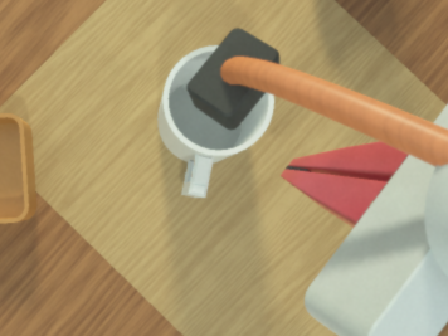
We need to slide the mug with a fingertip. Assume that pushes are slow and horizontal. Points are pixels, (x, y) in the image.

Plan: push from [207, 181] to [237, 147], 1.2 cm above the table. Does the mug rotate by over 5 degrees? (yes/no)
yes
